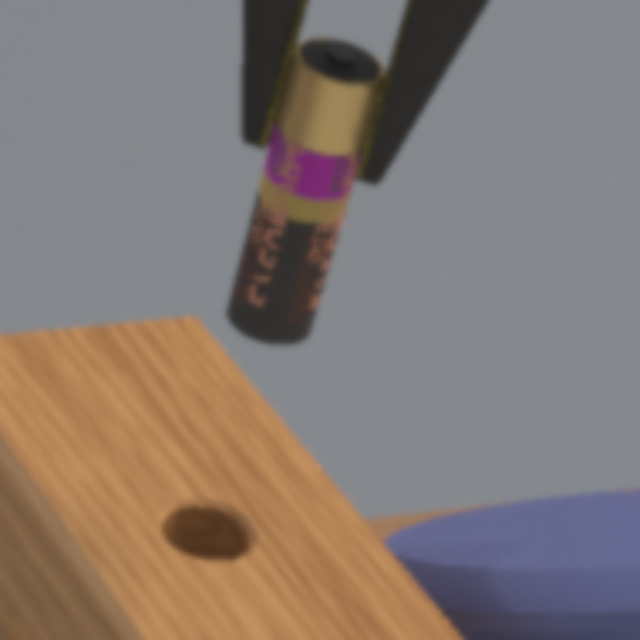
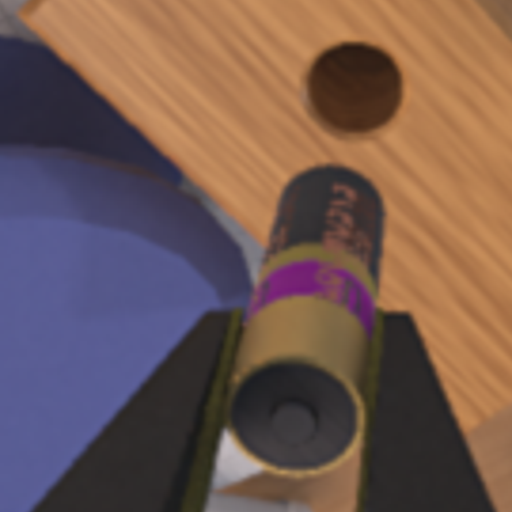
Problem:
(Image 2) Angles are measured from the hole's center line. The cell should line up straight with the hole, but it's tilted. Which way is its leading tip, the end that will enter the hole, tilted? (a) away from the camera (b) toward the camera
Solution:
a
